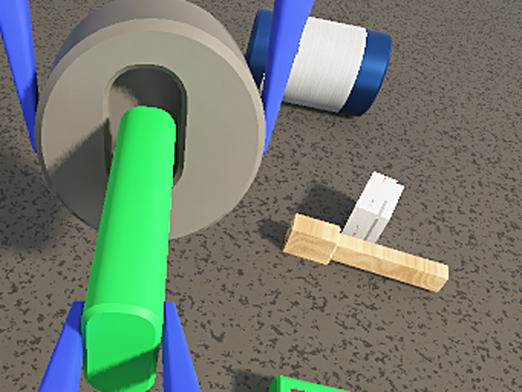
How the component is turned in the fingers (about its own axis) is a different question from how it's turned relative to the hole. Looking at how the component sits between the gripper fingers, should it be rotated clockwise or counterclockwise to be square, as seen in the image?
Counterclockwise
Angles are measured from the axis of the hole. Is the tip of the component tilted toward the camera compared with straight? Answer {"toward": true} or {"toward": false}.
{"toward": true}
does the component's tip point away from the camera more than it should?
no
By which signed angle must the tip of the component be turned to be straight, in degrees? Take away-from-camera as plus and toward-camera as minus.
+7°
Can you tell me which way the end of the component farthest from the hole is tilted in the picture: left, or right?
Left
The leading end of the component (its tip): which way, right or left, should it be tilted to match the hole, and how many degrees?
Left, 4°
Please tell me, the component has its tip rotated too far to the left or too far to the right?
Too far to the right.
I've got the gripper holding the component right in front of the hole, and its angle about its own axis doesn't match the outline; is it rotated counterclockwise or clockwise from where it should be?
It's rotated 4° clockwise from where it should be.
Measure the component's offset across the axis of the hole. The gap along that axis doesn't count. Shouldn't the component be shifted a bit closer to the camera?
Yes
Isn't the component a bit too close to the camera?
No
